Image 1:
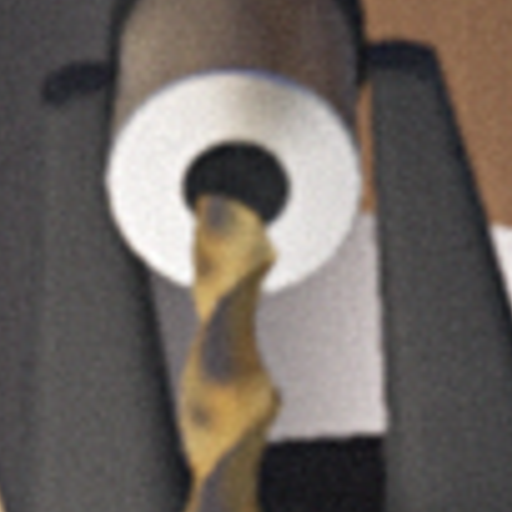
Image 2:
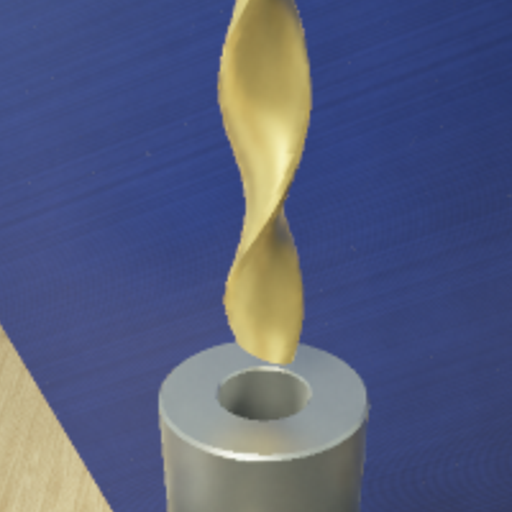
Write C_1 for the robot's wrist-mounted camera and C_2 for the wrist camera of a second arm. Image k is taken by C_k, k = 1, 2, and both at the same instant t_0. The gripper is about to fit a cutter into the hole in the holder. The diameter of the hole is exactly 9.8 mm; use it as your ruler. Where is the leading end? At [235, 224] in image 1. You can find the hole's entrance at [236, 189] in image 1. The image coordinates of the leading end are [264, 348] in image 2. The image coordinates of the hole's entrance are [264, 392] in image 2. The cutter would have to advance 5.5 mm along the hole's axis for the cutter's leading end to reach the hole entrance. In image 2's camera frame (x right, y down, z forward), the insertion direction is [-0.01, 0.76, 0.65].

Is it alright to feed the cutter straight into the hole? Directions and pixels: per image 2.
Yes. It's lined up and straight, so slide it straight in.

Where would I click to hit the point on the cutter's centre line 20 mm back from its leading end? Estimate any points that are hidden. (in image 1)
[233, 366]

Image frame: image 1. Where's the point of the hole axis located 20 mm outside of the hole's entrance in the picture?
[234, 324]

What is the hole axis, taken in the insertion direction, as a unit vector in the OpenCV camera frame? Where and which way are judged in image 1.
[-0.02, -0.74, 0.67]

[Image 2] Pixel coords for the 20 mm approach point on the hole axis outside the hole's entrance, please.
[264, 212]

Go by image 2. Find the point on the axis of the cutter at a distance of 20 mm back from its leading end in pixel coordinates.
[264, 152]

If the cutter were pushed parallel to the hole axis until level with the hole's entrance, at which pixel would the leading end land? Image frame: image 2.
[264, 392]

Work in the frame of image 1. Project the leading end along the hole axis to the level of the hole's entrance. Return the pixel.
[236, 189]
